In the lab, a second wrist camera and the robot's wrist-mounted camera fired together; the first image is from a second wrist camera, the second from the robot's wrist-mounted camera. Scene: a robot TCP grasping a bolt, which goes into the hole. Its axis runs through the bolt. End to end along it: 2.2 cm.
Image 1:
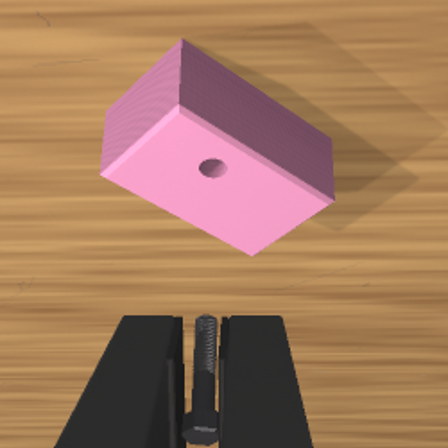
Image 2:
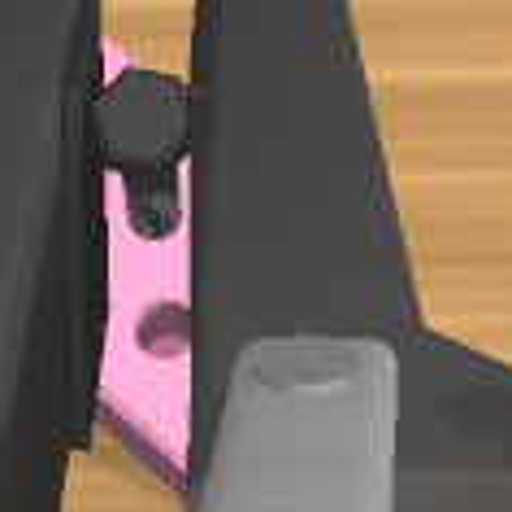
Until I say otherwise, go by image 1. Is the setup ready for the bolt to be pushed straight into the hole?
Yes. It's lined up and straight, so push it straight in.

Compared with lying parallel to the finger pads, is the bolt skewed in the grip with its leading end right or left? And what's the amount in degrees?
right, 1 deg
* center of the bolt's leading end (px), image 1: (206, 320)
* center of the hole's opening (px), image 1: (213, 168)
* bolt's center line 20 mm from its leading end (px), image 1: (202, 424)
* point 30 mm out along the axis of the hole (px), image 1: (209, 300)
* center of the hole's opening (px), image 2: (164, 329)
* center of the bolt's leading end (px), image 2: (154, 215)
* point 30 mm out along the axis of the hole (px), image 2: (150, 231)
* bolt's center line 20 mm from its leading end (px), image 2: (144, 126)
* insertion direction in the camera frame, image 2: [0.00, 0.30, 0.95]
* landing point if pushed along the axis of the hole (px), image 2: (170, 329)
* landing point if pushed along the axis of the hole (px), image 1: (210, 168)
